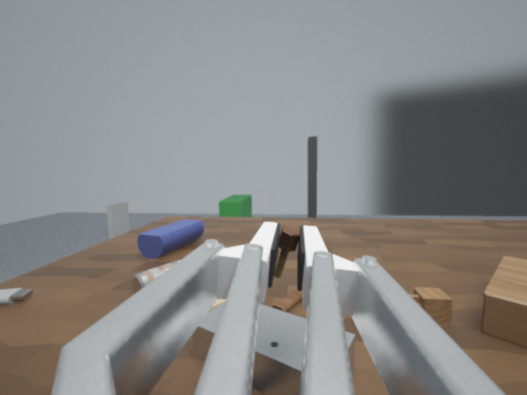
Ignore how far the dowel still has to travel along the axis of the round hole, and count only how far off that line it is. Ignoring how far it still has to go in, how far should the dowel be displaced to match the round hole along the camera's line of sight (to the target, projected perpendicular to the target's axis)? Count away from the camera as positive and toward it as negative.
-3 mm
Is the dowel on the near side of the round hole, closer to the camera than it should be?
No
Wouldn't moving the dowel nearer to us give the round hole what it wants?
Yes
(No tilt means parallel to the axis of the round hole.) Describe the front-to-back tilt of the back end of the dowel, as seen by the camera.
Leaning toward the camera
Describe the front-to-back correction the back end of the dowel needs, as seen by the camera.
Leaning away from the camera
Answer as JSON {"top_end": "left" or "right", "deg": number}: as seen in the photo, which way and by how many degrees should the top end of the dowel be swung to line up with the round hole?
{"top_end": "left", "deg": 15}
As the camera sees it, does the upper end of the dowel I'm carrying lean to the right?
Yes
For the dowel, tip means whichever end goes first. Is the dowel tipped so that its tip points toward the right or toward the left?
Its tip points toward the left.
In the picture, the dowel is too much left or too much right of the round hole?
Too much right
